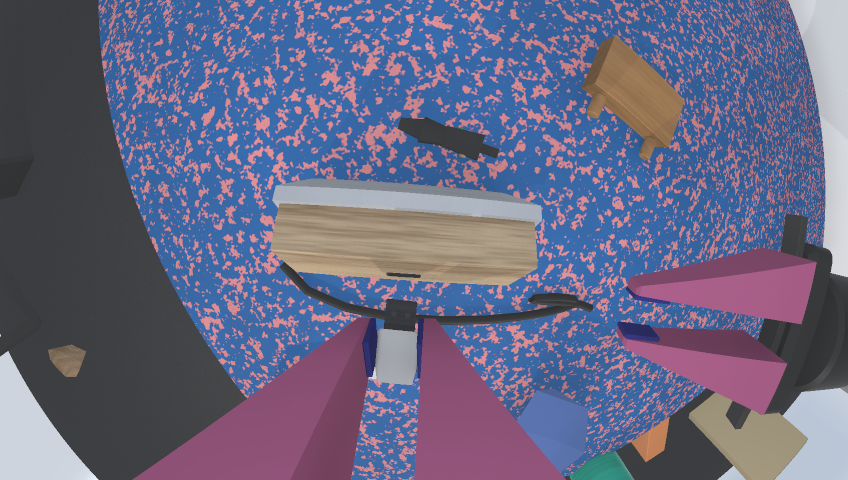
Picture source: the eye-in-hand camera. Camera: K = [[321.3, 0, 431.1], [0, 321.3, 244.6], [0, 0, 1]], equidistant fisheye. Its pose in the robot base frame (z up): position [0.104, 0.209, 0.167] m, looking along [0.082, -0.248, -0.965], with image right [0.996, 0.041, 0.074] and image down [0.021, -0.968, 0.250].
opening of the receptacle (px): [403, 275]
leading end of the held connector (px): [401, 300]
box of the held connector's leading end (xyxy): [386, 298, 417, 303]
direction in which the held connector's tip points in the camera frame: [0.08, -0.95, 0.31]
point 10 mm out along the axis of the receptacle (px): [402, 299]
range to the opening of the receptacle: 13.2 cm
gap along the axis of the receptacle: 11 mm
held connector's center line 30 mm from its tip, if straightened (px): [398, 376]
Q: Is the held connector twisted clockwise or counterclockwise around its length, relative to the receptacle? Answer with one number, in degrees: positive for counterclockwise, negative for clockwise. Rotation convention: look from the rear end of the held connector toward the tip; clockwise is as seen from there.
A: -0.7
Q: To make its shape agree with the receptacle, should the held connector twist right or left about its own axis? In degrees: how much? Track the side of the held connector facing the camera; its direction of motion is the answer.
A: left, 0.7 degrees
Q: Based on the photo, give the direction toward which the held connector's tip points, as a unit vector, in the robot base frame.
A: [0.08, 0.84, -0.53]
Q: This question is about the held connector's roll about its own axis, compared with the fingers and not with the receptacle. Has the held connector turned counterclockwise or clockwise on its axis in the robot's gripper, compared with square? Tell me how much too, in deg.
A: clockwise, 7.1 degrees
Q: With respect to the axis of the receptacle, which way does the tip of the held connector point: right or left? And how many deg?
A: right, 2.4 degrees
